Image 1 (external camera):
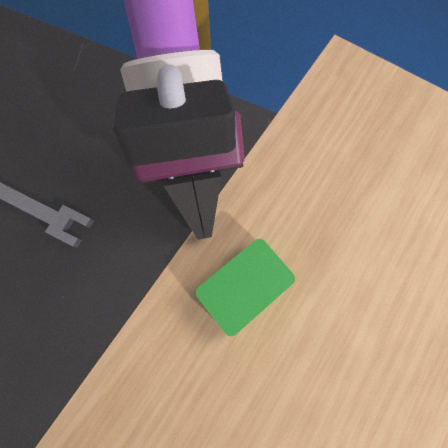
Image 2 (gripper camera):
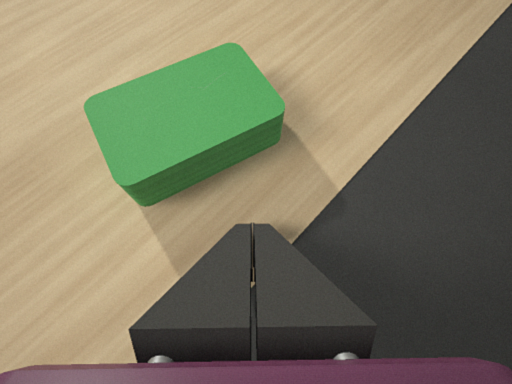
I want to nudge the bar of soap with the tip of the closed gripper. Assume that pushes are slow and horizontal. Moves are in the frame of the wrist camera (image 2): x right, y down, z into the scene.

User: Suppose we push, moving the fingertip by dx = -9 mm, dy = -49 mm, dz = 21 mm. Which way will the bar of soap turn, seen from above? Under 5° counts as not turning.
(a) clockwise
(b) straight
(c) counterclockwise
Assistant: c

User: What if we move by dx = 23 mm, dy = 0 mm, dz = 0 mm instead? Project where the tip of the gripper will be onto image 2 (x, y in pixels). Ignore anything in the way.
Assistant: (306, 233)

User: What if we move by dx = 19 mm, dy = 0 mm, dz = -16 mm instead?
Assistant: (302, 239)

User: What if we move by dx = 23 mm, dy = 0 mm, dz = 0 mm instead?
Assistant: (306, 234)
